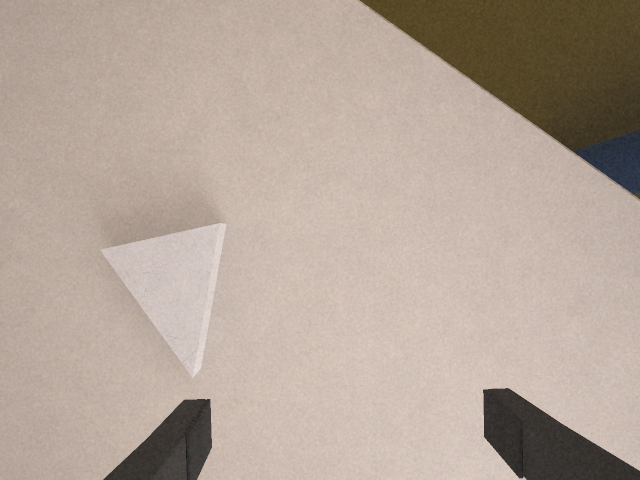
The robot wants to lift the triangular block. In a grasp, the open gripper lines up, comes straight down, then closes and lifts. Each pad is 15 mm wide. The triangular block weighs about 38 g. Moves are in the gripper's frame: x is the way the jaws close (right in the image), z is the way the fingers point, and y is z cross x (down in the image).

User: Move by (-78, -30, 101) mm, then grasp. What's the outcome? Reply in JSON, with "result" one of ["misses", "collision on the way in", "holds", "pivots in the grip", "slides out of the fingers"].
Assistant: {"result": "holds"}
